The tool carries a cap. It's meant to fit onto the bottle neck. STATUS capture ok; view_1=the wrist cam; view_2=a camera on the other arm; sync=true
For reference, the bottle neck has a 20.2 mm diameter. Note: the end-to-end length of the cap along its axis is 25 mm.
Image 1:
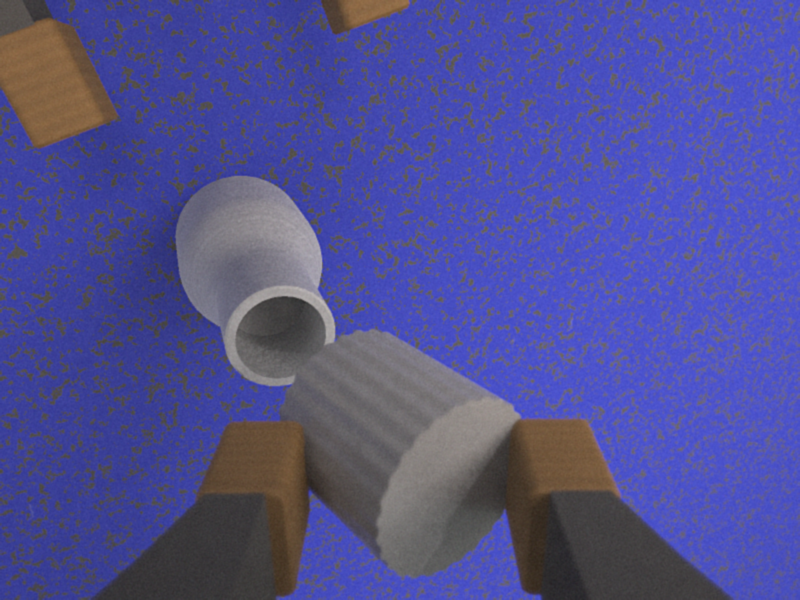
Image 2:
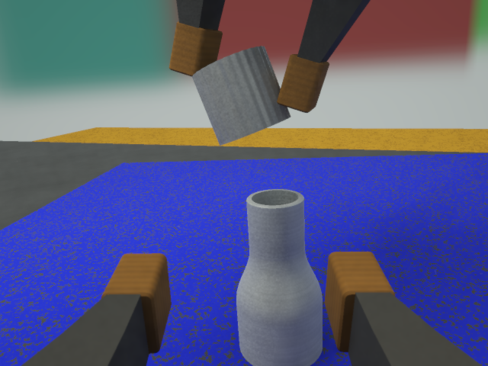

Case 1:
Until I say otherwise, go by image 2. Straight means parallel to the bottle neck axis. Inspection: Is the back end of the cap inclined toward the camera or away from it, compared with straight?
The back end is inclined 6° away from the camera.
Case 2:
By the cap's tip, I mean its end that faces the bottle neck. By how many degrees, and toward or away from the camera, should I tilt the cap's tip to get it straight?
6 degrees, away from the camera.
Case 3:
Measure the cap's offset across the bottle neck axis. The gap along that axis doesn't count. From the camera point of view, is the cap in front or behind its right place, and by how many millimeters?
Behind, 4.2 mm
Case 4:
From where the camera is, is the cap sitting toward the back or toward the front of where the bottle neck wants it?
back
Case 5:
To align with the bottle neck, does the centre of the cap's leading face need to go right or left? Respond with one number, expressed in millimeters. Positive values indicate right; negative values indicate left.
+5.9
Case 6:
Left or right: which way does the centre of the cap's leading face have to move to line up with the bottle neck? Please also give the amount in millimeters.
5.9 mm right
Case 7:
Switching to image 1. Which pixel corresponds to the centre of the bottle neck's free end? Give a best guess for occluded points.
[281, 338]
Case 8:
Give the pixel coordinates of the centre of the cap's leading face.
[351, 408]
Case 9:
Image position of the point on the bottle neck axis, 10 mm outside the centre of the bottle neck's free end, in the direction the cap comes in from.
[291, 363]
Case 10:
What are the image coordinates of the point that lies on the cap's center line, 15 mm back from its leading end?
[411, 454]
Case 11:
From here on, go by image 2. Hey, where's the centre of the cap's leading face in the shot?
[255, 131]
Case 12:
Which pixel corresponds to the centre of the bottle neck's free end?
[274, 197]
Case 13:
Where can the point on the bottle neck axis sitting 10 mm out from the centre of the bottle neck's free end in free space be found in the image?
[273, 169]
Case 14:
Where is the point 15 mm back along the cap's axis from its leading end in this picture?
[238, 89]
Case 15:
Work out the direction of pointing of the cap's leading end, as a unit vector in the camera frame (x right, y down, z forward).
[0.37, 0.92, 0.15]
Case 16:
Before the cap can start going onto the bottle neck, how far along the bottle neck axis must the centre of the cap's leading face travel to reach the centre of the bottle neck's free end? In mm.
23.1 mm
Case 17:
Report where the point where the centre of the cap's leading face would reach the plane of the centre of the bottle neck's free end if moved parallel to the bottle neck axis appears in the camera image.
[258, 194]
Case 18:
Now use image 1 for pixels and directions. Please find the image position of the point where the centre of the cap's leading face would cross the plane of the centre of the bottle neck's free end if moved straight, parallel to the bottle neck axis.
[319, 344]
